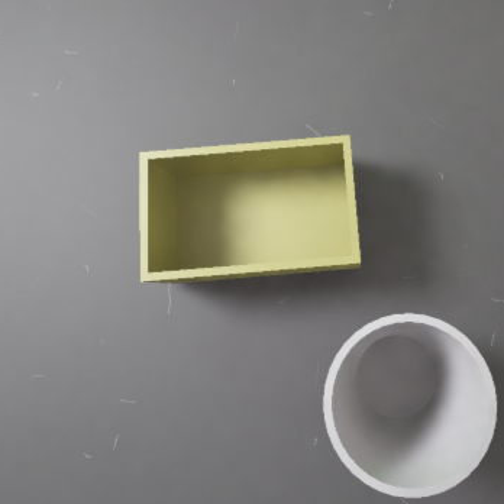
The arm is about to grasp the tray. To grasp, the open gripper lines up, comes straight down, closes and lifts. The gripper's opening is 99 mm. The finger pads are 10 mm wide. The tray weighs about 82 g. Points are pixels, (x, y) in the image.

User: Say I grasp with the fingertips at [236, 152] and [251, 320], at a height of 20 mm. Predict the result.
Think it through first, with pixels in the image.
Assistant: Way in: clear.
The fingers overlap it by 30 mm from their tips.
Width at the pads: 69 mm
Once gripped, the pads press on it head-on.
Weight: about 82 g
Center of mass: [258, 214], 10 mm horizontally from the middle of where it's gripped
The pads can hold that.
Answer: It's held firmly, and lifts cleanly.
